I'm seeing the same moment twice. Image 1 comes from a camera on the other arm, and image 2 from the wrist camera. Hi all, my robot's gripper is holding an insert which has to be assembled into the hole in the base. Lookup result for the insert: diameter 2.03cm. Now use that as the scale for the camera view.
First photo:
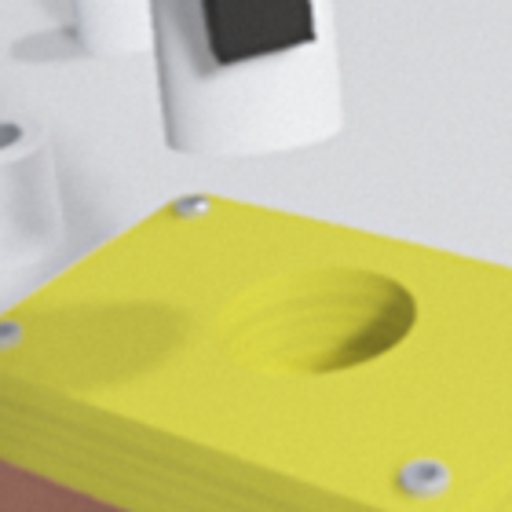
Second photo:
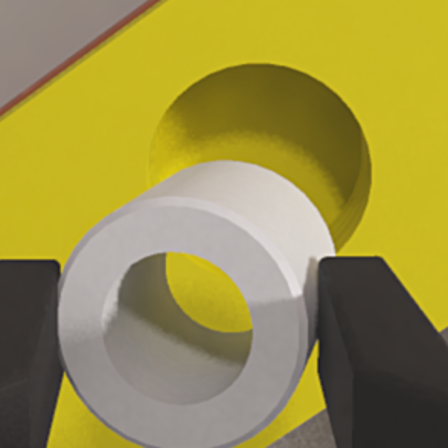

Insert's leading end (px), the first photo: [253, 132]
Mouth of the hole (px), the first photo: [314, 318]
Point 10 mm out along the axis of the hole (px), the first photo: [304, 246]
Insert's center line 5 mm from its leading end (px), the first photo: [248, 90]
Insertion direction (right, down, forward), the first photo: [0.13, 0.75, 0.65]
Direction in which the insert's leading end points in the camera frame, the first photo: [0.10, 0.86, 0.50]
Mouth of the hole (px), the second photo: [258, 174]
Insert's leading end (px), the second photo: [228, 269]
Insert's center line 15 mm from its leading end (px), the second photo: [193, 308]
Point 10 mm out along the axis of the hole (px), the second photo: [259, 196]
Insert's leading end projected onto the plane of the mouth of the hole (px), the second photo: [232, 202]
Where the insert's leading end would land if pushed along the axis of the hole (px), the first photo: [281, 314]
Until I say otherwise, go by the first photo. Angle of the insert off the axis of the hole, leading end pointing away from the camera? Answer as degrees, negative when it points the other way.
-11
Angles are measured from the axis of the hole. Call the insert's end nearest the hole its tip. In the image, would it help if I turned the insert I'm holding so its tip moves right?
Yes
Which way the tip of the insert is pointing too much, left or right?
It points too much to the left.
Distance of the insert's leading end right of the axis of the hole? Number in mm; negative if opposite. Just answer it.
-3.8
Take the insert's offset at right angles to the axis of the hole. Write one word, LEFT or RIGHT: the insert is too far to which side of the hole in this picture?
LEFT
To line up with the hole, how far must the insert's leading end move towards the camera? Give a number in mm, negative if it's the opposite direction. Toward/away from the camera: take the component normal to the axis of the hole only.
2.2
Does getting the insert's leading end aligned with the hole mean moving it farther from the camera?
No
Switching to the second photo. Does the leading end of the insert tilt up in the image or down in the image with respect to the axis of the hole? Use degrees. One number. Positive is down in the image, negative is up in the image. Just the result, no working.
5
